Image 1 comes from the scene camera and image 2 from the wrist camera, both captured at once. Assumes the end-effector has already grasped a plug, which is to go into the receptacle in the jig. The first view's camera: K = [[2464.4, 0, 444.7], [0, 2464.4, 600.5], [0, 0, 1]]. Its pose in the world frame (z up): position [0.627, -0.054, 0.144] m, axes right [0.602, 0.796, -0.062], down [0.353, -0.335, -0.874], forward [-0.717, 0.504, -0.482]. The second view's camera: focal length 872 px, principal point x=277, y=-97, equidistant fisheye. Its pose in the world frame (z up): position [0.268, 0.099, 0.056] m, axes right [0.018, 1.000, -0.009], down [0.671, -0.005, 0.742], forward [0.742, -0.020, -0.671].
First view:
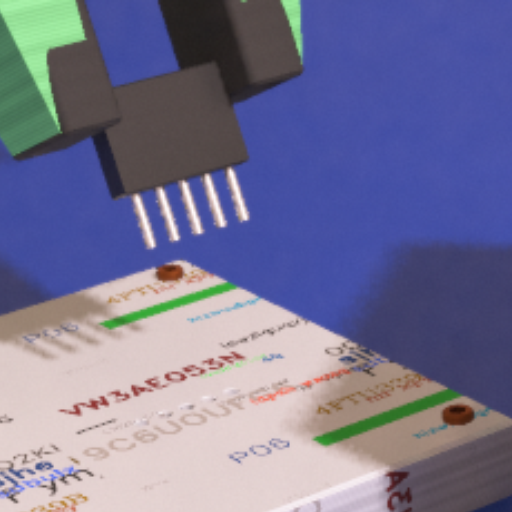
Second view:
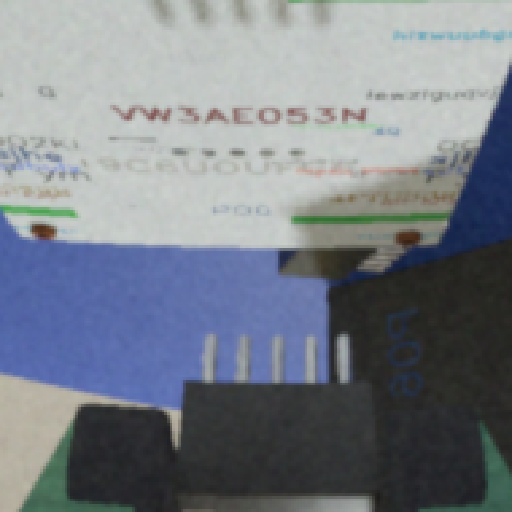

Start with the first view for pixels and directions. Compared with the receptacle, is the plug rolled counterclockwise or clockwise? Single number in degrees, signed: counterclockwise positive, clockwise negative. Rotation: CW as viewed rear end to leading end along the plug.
-1
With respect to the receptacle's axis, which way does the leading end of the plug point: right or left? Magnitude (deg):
right, 11°
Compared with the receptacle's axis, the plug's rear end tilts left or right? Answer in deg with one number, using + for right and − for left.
-11
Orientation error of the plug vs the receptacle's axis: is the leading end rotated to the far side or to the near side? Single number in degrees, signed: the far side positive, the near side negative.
-21
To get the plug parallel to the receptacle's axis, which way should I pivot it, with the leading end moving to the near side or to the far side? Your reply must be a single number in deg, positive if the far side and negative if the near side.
21
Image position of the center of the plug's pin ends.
x=198, y=233
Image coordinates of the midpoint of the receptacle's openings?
x=186, y=406
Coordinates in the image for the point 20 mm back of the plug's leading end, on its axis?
x=150, y=83
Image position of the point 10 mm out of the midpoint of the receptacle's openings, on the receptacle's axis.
x=178, y=336
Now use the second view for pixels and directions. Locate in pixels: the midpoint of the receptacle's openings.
x=237, y=153
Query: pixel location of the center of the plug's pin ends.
x=277, y=339
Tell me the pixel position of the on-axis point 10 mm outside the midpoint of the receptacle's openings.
x=234, y=231
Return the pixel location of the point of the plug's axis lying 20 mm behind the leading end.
x=276, y=502
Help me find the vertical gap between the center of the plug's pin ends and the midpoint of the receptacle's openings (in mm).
22.8 mm
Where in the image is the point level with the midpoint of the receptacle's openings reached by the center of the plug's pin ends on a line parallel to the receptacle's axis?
x=279, y=152
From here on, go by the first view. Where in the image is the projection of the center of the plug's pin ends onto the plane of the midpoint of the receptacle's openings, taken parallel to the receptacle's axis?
x=217, y=394
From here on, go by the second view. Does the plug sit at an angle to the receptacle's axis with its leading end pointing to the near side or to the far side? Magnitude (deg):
far side, 24°
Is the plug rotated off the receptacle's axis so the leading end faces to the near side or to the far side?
far side
